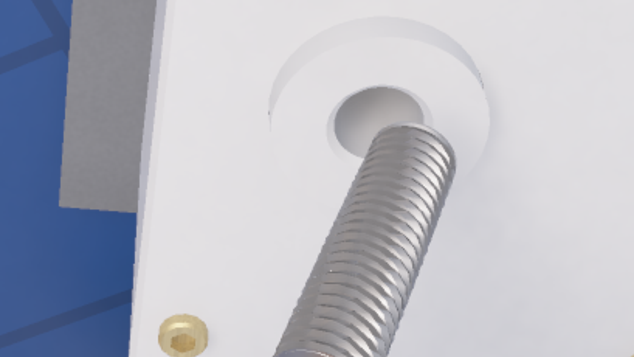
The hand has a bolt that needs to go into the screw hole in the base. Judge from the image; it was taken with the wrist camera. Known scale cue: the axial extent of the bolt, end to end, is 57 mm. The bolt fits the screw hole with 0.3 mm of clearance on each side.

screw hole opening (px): (379, 129)
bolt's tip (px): (414, 155)
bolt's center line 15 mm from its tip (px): (368, 265)
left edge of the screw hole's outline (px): (335, 136)
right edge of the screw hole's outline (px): (424, 121)
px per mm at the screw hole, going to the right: 10.6
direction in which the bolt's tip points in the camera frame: [0.36, -0.50, 0.79]
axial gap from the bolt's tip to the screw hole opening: 8.7 mm
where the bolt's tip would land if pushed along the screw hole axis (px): (402, 98)
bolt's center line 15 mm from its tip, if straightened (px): (437, 271)

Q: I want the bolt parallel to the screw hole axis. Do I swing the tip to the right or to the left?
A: left

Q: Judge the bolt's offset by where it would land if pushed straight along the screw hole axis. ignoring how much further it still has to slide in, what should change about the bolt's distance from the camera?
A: make it farther

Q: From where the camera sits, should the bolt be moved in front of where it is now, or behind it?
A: behind
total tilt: 21°
